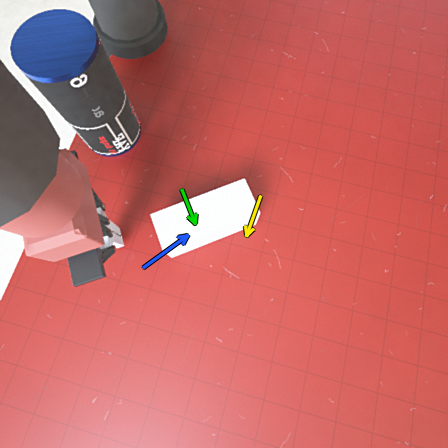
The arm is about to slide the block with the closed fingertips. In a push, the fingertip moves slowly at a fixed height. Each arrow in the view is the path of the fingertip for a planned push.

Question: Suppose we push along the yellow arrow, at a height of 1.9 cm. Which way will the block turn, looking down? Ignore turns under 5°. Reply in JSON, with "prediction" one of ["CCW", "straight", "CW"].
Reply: {"prediction": "CW"}
